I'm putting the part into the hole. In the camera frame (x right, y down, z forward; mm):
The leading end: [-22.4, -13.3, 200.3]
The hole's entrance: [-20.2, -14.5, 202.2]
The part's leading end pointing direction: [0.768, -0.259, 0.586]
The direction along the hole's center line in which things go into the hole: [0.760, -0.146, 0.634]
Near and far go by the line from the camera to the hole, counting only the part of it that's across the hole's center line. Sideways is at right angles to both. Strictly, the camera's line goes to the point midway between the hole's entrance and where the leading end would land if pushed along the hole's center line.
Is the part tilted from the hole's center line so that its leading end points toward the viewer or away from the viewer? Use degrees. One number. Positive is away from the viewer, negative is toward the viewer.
-2.5

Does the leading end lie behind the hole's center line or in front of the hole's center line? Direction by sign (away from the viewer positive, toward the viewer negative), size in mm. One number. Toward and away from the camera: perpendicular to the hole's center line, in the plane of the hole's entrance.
0

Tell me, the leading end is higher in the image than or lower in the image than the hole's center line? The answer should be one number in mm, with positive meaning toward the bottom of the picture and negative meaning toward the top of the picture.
1

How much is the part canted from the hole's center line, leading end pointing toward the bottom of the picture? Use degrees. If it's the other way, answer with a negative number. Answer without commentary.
-6.6
